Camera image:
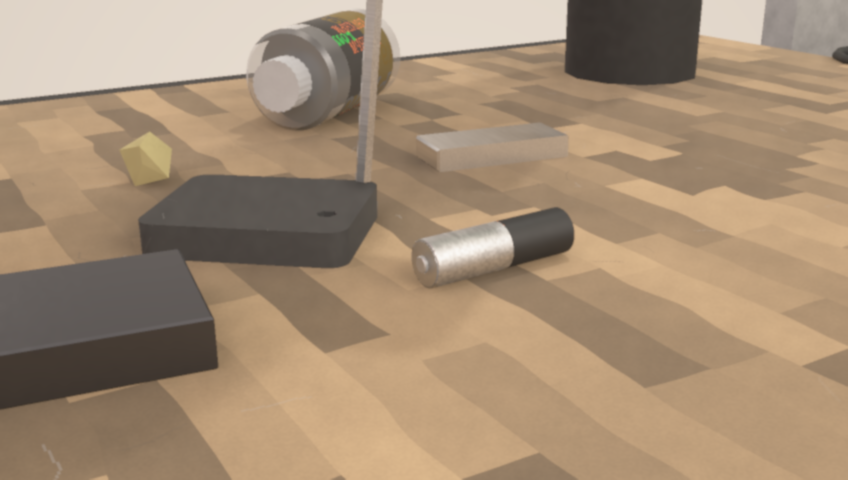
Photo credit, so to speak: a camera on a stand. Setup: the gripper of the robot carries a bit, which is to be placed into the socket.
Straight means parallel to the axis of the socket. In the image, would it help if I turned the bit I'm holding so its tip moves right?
Yes
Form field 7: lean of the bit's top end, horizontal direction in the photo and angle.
Right, 5°
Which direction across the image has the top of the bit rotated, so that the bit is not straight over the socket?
Right
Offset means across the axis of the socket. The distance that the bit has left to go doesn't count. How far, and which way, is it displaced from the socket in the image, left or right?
12.0 mm right
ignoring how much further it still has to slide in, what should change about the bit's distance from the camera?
make it closer
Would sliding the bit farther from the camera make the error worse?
Yes
